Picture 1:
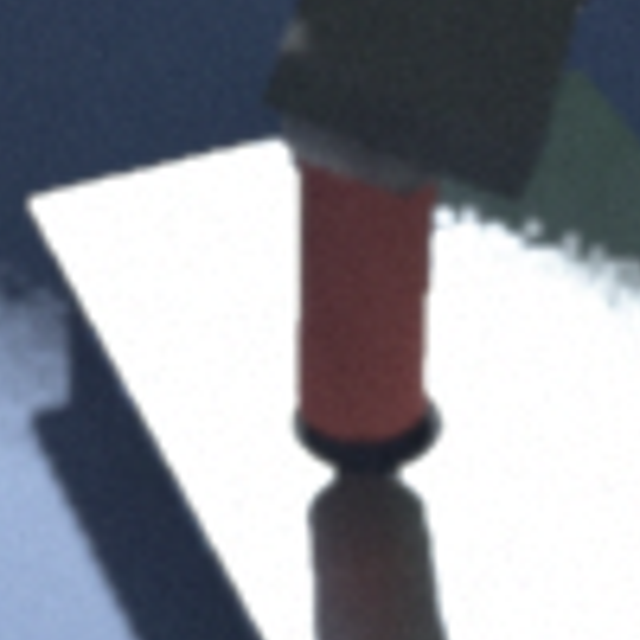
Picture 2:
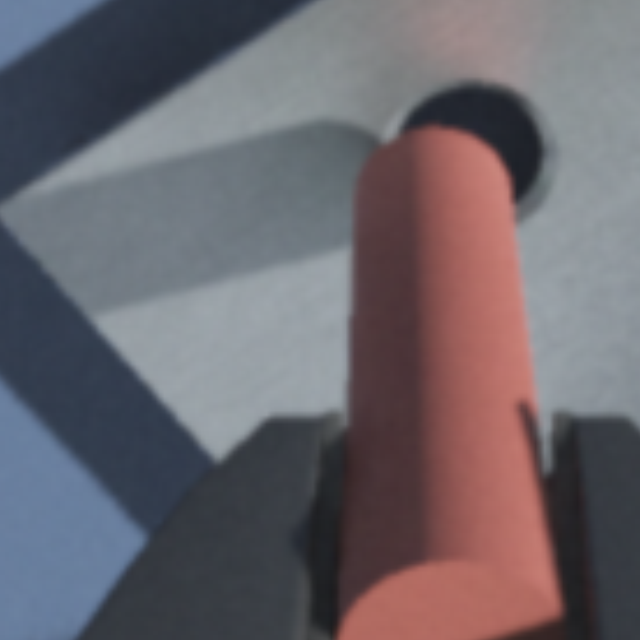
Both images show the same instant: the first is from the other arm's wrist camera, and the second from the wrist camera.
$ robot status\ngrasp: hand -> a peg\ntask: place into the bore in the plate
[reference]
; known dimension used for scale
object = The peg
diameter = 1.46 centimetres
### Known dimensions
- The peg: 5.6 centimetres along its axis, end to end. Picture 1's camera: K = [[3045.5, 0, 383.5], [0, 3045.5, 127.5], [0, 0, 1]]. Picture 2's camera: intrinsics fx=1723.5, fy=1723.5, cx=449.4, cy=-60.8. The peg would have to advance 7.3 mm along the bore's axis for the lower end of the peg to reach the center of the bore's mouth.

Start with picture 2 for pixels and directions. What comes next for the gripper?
Shift the peg 4 mm right. Then slide it straight in.
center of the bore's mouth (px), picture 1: (367, 423)
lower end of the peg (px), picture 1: (360, 394)
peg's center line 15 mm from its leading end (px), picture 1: (363, 283)
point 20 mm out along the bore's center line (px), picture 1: (368, 279)
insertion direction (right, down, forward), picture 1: [-0.01, 0.81, 0.59]
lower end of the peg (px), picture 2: (431, 197)
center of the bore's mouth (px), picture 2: (469, 160)
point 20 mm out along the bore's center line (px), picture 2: (475, 271)
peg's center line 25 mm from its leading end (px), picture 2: (439, 358)
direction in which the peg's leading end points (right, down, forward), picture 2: [-0.03, -0.37, 0.93]
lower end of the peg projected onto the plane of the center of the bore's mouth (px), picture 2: (430, 160)
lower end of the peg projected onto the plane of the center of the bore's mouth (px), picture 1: (359, 445)
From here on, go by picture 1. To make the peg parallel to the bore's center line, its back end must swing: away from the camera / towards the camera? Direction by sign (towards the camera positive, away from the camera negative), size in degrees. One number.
1
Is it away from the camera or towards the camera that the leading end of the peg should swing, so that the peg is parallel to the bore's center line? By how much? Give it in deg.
1° away
